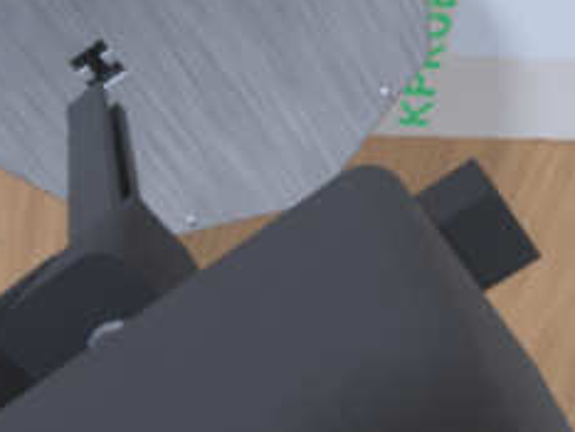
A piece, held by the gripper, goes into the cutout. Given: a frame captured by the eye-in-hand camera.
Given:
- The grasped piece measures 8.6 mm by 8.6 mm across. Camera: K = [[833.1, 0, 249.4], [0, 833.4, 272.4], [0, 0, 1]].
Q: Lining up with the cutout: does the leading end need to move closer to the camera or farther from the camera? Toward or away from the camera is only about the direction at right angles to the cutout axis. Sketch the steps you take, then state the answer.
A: Leading end at x=96, y=108, cutout at x=98, y=66
Gap along the axis ≈ 19.4 mm
Pushed straight in, it lands at x=93, y=79
Its miss has a component of 12.6 px farther from the camera
Scale that way ≈ 4.3 px/mm
Offset = 12.6 / 4.3 = 2.9 mm
Final answer: Closer
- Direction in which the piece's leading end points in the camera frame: [-0.19, -0.51, 0.84]
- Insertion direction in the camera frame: [-0.19, -0.51, 0.84]
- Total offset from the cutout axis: 3.2 mm
